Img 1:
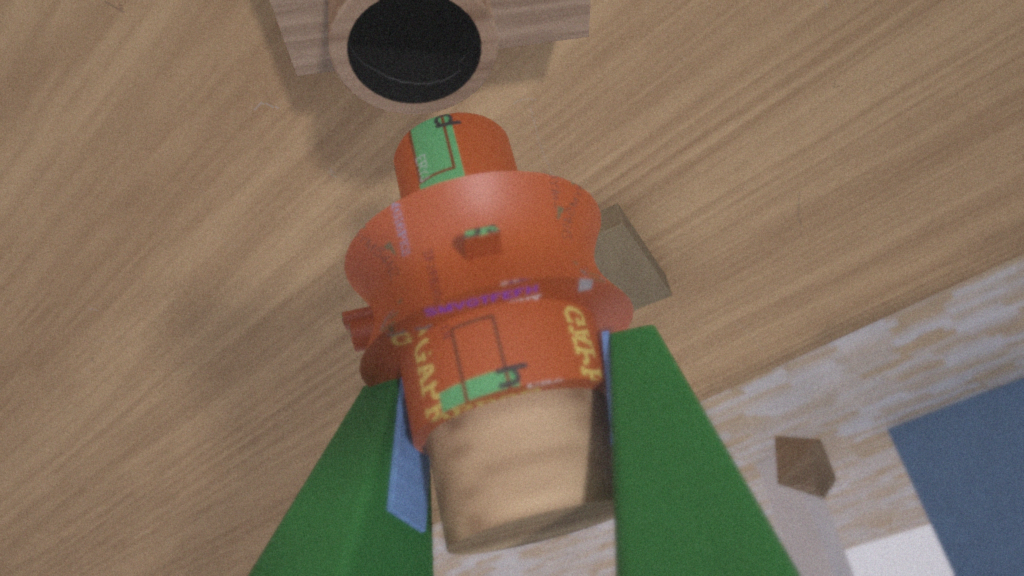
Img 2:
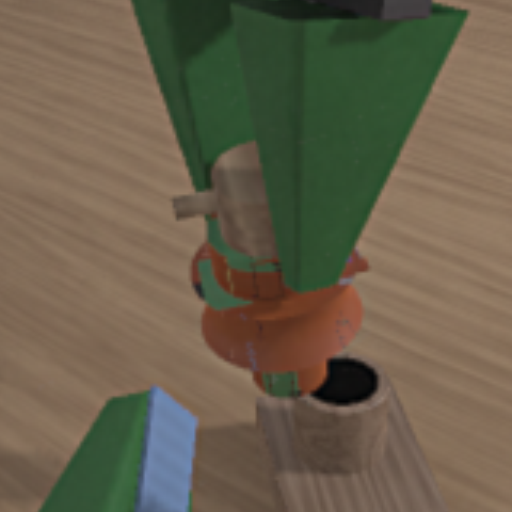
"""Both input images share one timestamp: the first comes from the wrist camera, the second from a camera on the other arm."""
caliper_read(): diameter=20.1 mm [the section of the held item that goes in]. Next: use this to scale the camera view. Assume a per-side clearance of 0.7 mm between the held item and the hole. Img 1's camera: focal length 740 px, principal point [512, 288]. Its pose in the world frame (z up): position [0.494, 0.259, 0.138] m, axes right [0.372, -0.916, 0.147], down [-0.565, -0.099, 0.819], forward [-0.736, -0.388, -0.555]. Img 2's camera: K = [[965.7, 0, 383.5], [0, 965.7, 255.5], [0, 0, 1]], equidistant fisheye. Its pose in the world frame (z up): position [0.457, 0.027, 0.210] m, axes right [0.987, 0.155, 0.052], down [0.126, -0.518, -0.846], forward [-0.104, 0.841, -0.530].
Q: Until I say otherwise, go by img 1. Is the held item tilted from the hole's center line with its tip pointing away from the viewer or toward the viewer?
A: Toward

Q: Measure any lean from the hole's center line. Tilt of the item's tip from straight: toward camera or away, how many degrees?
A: Toward, 6°

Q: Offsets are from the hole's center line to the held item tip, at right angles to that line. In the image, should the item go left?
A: Yes

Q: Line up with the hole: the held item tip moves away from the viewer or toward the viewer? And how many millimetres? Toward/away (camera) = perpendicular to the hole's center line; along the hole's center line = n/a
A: Toward, 15.0 mm

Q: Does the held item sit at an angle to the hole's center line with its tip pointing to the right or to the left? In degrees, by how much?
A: Left, 5°

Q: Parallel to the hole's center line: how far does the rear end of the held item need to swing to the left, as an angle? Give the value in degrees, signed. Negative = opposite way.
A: +5
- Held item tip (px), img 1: [451, 151]
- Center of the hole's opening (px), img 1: [415, 52]
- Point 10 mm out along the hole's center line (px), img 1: [420, 93]
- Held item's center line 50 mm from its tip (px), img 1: [518, 426]
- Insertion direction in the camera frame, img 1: [-0.15, -0.82, 0.55]
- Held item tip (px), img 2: [289, 372]
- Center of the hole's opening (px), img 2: [341, 380]
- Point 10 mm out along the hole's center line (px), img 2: [342, 352]
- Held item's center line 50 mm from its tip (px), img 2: [268, 221]
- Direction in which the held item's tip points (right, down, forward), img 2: [0.04, 0.79, 0.62]
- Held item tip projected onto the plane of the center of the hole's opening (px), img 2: [290, 395]
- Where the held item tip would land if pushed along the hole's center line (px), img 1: [446, 119]

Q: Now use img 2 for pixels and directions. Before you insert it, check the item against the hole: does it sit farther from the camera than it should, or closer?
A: Closer

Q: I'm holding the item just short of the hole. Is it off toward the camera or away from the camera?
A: It's off toward the camera.

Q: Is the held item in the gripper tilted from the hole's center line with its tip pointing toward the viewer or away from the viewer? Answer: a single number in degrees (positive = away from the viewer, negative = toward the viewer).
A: +6
